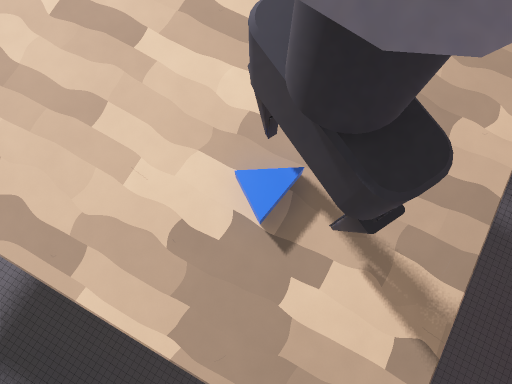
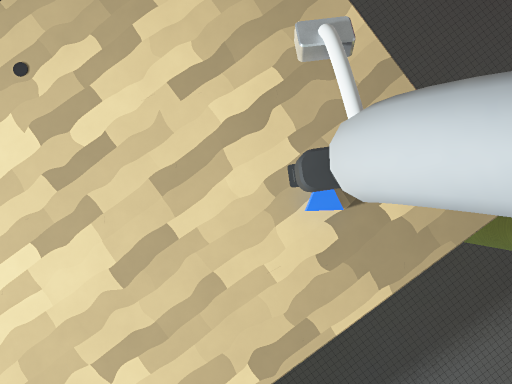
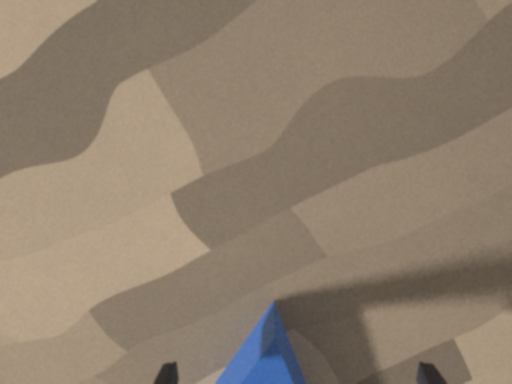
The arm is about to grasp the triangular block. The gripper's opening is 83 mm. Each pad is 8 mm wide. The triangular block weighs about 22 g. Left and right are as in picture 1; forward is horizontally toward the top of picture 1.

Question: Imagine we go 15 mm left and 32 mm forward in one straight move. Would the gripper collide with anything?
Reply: No
